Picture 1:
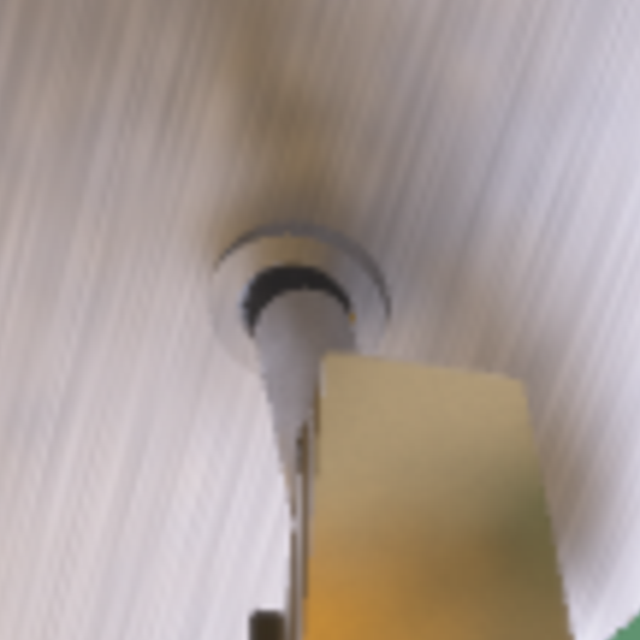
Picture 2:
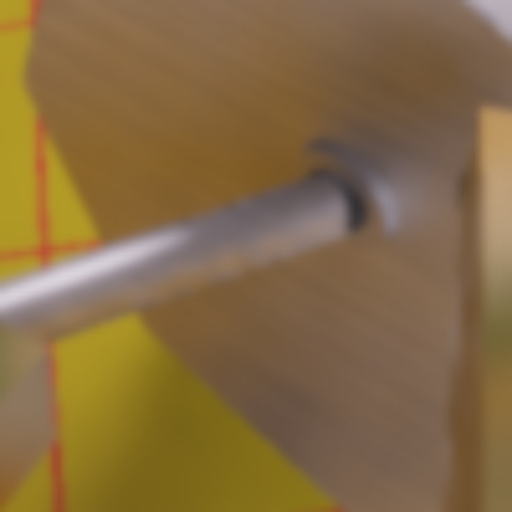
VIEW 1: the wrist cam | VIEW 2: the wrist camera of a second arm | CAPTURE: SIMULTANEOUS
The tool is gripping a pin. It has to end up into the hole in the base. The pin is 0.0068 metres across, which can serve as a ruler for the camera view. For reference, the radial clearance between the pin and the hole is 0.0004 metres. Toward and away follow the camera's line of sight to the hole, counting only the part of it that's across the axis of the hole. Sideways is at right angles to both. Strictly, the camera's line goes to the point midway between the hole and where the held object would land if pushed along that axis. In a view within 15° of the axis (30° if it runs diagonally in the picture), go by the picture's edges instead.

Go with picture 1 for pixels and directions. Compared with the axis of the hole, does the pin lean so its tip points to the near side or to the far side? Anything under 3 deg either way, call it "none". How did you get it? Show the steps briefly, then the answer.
Tip at (302, 329)
10 mm back along its center line: (316, 383)
If it were straight, that would be at (274, 410)
The difference has a component of 33.6 px to the near side
At about 12.15 px/mm, that's 33.6 / 12.15 = 2.8 mm
Its tail end leans asin(2.8 / 10) = 16° that way, so its tip points to the far side
Final answer: far side
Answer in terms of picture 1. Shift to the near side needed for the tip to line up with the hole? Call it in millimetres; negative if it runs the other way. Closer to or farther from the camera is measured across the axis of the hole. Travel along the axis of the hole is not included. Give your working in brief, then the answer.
Picture 1: tip at (302, 329), hole at (296, 313)
Picture 2: tip at (333, 204), hole at (336, 201)
Let g be the gap along the axis, d the offset away from picture 1's camera, and s the offset to the right in picture 1
s ≈ 0.8 mm
In picture 1 it looks 0.9 mm out along the axis: 0.57 g + 0.82 d = 0.9
In picture 2 it looks 0.4 mm out along the axis: 0.85 g - 0.27 d - 0.46 s = 0.4
Solving: g = 1.0 mm, d = 0.4 mm
Final answer: 0.4
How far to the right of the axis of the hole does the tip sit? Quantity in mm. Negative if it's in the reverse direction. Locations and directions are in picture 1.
0.8
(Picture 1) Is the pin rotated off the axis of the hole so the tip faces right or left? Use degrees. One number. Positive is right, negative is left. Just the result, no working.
-12
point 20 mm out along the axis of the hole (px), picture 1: (237, 479)
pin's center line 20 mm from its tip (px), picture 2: (164, 264)
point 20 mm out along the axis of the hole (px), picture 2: (206, 322)
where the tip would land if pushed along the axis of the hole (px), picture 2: (340, 198)
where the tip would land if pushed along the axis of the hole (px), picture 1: (305, 322)
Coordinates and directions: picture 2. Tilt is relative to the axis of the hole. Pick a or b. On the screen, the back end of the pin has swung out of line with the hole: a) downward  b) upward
b
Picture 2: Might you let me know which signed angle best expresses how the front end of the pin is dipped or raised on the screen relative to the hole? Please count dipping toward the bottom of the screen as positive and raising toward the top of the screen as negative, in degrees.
+20°
